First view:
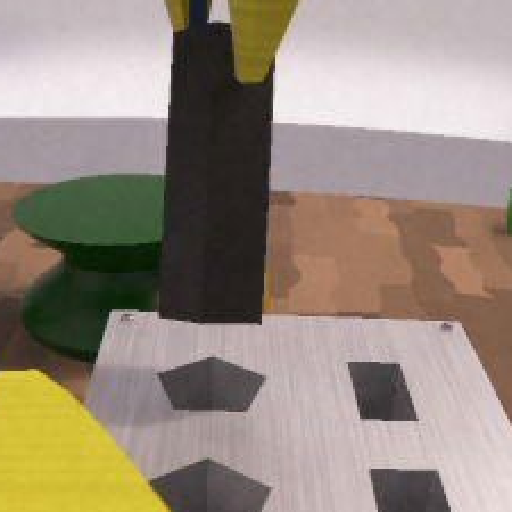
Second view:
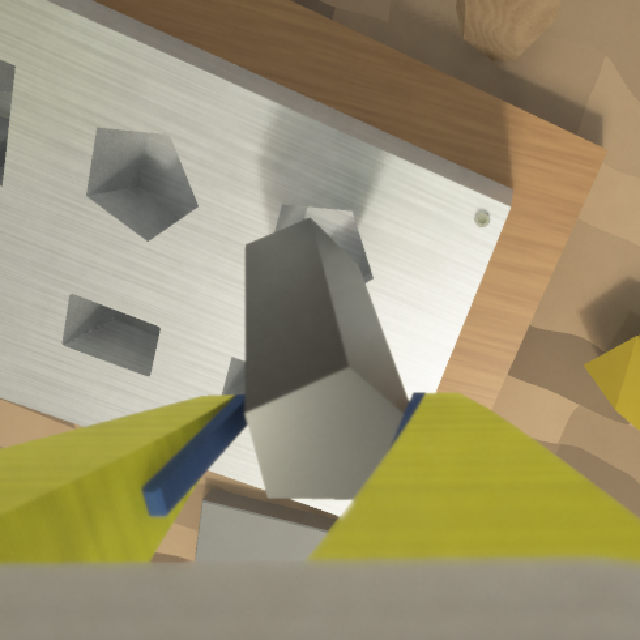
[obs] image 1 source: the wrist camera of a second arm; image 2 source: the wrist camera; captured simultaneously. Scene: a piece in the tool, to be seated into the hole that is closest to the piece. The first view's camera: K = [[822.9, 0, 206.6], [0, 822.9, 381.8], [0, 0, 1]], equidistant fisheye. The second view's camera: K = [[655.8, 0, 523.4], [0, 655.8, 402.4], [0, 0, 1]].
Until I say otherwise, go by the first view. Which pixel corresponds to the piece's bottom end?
[212, 319]
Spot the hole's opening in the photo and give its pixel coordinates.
[211, 384]
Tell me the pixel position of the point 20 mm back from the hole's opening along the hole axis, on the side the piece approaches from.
[213, 313]
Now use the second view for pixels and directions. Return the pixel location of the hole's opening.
[318, 255]
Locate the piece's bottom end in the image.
[301, 272]
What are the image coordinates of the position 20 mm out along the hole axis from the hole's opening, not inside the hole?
[293, 272]
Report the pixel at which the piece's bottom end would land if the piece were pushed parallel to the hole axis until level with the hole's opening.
[322, 257]
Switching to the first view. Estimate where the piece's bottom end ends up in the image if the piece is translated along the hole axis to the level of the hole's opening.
[211, 382]
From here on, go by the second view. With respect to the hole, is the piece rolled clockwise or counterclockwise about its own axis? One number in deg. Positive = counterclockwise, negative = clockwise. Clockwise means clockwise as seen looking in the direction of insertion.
+24.1
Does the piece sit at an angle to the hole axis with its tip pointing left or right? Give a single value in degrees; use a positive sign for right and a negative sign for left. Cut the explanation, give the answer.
-19.4
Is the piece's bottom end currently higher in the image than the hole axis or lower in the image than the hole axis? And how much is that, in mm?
lower, 0.4 mm
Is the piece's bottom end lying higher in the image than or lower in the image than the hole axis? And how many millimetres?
lower, 0.4 mm
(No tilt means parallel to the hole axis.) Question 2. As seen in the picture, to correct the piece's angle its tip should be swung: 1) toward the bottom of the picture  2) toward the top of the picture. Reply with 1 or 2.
1
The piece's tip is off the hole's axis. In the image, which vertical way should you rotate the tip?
Down
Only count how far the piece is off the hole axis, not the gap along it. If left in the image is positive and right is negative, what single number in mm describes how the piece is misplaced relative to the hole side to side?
-1.0 mm
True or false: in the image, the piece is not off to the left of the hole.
True
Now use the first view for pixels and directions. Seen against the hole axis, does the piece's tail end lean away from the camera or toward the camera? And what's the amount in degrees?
away, 21.9 degrees
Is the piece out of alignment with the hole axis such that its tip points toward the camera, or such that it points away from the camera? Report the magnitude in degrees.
toward, 21.9 degrees
